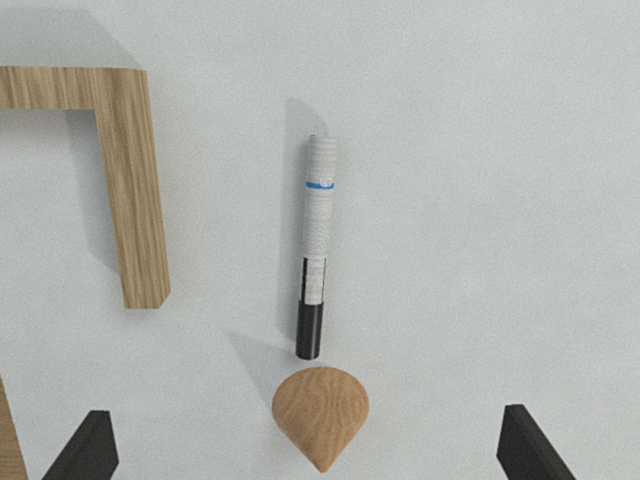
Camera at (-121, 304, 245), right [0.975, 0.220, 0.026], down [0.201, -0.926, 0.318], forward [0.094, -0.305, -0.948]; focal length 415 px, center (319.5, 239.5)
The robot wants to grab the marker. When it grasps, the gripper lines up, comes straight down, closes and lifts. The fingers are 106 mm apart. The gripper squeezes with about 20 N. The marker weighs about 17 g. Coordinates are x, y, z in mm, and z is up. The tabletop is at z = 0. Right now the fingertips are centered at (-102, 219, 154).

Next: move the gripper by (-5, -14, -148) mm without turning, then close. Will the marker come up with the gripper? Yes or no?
Yes

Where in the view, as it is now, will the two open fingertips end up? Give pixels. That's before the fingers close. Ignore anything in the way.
(211, 269) and (381, 269)
